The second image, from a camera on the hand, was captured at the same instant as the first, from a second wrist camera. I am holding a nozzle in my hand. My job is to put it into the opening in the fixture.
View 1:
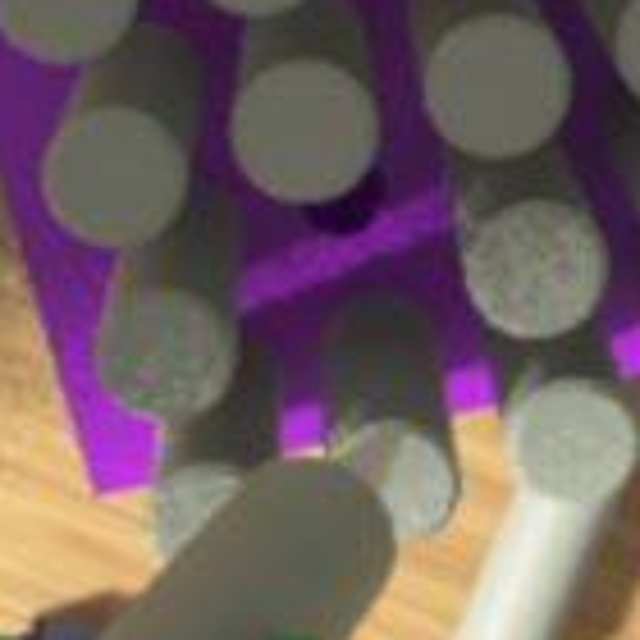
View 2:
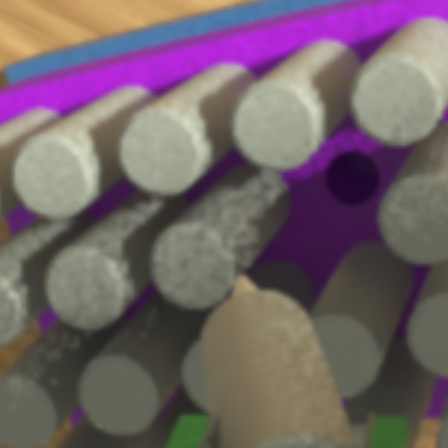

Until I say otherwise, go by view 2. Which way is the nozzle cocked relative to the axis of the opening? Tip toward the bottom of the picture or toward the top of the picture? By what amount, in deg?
1 degree up
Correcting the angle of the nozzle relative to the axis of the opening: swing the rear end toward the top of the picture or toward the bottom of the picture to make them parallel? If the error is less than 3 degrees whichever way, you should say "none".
none
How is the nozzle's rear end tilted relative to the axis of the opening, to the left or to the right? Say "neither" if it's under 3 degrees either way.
Right
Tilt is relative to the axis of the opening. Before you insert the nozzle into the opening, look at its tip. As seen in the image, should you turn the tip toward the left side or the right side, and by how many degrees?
The right side, 18 degrees
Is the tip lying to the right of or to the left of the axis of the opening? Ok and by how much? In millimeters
3.8 mm left
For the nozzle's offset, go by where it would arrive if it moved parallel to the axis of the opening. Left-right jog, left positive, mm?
-3.8 mm
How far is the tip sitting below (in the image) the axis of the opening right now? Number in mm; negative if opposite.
-2.1
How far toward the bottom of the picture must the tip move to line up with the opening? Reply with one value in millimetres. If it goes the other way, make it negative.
2.1
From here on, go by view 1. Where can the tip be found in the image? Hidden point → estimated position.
(398, 429)
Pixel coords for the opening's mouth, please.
(342, 195)
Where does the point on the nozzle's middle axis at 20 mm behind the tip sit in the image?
(331, 512)
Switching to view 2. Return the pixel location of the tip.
(241, 281)
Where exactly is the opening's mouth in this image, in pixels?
(352, 178)
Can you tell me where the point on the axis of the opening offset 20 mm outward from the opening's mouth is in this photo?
(333, 205)
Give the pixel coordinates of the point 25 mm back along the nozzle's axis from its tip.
(257, 343)
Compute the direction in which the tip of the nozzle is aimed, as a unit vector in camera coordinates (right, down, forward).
[-0.25, -0.31, 0.92]
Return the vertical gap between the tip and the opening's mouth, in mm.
70.9
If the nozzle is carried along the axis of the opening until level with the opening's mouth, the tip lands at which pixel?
(332, 167)
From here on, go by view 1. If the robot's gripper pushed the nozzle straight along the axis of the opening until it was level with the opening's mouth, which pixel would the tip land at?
(374, 211)
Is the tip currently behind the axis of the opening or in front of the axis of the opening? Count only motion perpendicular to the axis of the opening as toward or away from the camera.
Behind
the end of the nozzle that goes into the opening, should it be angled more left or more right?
left
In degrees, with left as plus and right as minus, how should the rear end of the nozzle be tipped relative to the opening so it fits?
-18°
